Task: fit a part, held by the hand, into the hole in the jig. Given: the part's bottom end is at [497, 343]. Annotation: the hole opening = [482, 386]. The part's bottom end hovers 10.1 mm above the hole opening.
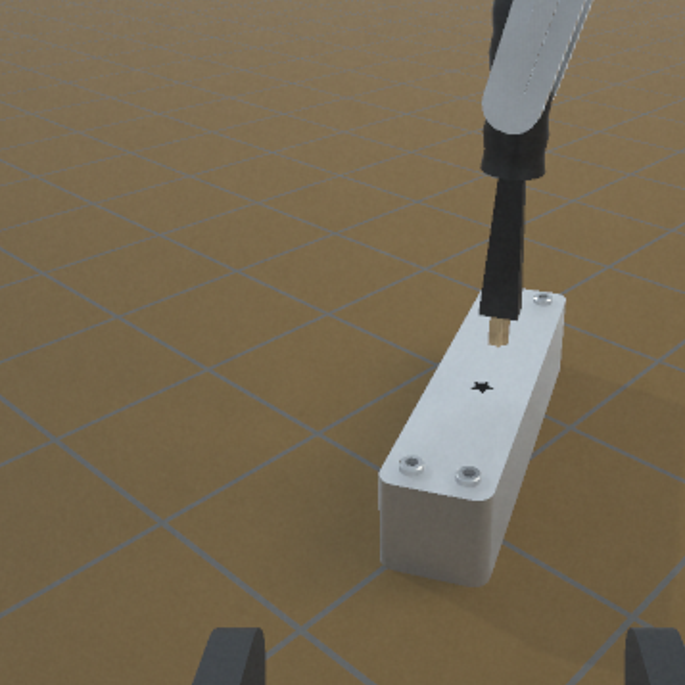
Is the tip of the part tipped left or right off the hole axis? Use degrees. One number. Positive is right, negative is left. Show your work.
Tip at [497, 343]
30 mm back along its center line: [509, 207]
If it were straight, that would be at [504, 207]
The difference has a component of 5.2 px right
At about 5.19 px/mm, that's 5.2 / 5.19 = 1.0 mm
Its rear end leans asin(1.0 / 30) = 2° that way, so its tip points left
=> -2
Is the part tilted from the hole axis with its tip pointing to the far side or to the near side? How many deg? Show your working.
Tip at [497, 343]
30 mm back along its center line: [509, 207]
If it were straight, that would be at [504, 207]
The difference has a component of 0.7 px to the far side
At about 1.89 px/mm, that's 0.7 / 1.89 = 0.4 mm
Its rear end leans asin(0.4 / 30) = 1° that way, so its tip points to the near side
=> 1° to the near side
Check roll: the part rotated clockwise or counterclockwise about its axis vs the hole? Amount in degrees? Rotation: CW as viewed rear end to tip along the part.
Unclear from this view: somewhere between 18° clockwise and 24° counterclockwise. A closer look or another angle would help.
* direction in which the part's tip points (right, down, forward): [-0.05, 0.91, 0.41]
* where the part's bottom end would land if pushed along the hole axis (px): [495, 384]
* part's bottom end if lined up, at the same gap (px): [483, 345]
